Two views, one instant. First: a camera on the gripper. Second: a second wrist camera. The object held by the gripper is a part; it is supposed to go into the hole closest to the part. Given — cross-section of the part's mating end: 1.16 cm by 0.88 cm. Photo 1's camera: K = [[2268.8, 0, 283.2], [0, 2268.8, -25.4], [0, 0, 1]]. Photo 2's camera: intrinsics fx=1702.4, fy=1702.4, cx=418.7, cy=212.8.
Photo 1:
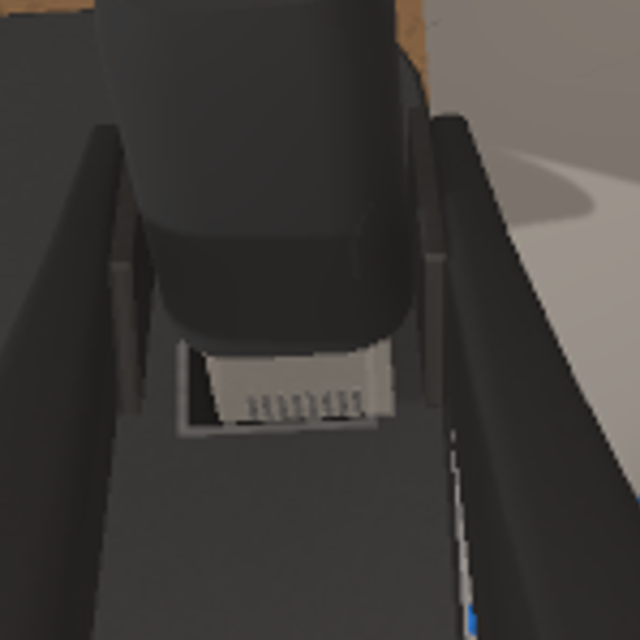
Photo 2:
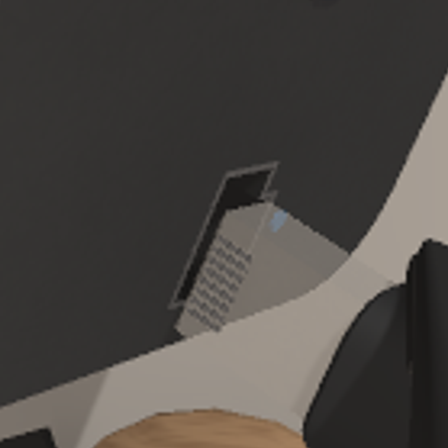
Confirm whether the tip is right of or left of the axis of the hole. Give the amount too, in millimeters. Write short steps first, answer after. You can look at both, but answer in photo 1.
Tip at (306, 375), hole at (276, 375)
Gap along the axis ≈ 1.1 mm
Pushed straight in, it lands at (307, 382)
Its miss has a component of 29.2 px right
Scale that way ≈ 14.72 px/mm
Offset = 29.2 / 14.72 = 2.0 mm
Answer: 2.0 mm right

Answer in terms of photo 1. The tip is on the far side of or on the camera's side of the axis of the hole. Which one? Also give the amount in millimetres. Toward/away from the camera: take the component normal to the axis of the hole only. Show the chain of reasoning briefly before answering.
Photo 1: tip at (306, 375), hole at (276, 375)
Photo 2: tip at (220, 263), hole at (223, 234)
Let g be the gap along the axis, d the offset away from photo 1's camera, and s the offset to the right in photo 1
s ≈ 2.0 mm
In photo 1 it looks -0.4 mm out along the axis: 0.46 g + 0.89 d - 0.01 s = -0.4
In photo 2 it looks 1.1 mm out along the axis: 0.92 g + 0.34 d + 0.22 s = 1.1
Solving: g = 1.1 mm, d = -1.0 mm
Answer: 1.0 mm to the camera's side

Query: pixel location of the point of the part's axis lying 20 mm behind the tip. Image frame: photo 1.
(282, 224)

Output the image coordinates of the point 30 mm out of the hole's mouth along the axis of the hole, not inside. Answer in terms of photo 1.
(233, 137)

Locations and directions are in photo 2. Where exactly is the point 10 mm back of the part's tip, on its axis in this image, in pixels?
(312, 326)

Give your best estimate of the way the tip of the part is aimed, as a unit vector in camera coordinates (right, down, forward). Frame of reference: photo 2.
[-0.80, -0.51, 0.32]

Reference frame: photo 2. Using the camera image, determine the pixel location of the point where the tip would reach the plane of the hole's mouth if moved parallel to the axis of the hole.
(210, 256)
